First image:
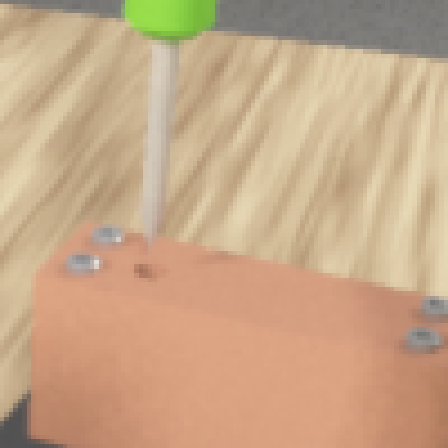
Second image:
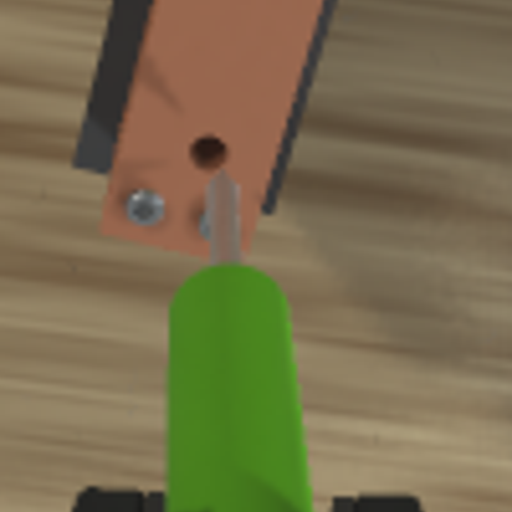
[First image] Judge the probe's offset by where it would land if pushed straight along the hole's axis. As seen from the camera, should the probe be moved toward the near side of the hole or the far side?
far

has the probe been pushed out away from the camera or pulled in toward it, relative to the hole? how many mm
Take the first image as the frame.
pulled in toward the camera, 1.7 mm

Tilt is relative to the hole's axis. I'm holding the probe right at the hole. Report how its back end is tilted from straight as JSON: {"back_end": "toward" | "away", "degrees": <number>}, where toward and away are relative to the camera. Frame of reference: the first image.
{"back_end": "toward", "degrees": 3}

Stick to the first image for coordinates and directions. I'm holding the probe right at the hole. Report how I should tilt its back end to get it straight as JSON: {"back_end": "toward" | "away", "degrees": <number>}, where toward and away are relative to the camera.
{"back_end": "away", "degrees": 3}

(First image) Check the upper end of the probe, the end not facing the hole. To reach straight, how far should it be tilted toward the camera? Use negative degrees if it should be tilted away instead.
-3°
